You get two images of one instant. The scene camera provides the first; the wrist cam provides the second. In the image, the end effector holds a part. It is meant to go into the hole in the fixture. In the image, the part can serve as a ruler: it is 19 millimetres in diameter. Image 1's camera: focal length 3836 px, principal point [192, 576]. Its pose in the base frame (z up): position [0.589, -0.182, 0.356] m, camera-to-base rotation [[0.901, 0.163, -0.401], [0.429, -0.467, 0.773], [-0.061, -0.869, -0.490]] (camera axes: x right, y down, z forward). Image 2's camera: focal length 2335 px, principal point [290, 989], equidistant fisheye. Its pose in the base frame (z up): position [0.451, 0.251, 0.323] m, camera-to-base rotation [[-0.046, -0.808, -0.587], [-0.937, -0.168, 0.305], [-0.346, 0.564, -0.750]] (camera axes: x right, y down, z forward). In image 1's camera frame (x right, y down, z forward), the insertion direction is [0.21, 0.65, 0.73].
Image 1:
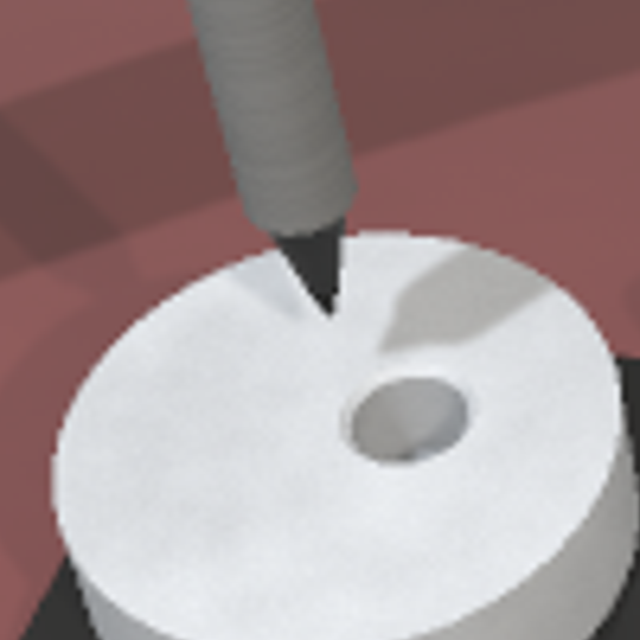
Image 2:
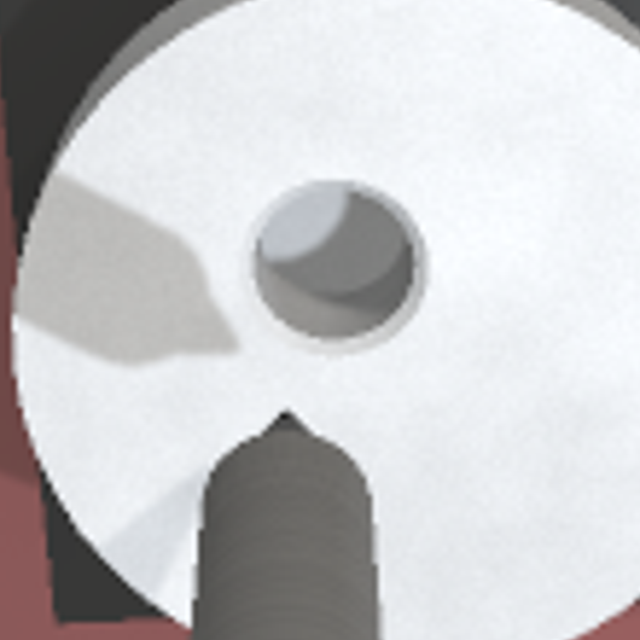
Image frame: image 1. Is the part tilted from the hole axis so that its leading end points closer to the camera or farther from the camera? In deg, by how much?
0°

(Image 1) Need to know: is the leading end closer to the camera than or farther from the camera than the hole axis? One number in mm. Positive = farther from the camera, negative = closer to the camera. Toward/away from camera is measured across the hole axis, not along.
12.7

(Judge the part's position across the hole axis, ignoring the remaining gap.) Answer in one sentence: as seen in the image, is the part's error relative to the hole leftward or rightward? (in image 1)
Its error is leftward.

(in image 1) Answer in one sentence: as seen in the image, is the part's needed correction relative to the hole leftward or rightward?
Its needed correction is rightward.
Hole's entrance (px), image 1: [407, 413]
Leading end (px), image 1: [329, 312]
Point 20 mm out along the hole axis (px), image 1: [387, 330]
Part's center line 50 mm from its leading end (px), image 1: [273, 90]
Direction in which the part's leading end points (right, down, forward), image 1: [0.21, 0.65, 0.73]
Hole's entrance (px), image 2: [334, 269]
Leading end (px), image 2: [287, 418]
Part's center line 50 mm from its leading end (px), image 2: [286, 600]
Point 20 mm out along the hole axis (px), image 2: [336, 322]
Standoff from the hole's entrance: 14.9 mm
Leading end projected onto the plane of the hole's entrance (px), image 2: [287, 374]
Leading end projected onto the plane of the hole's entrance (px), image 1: [345, 374]
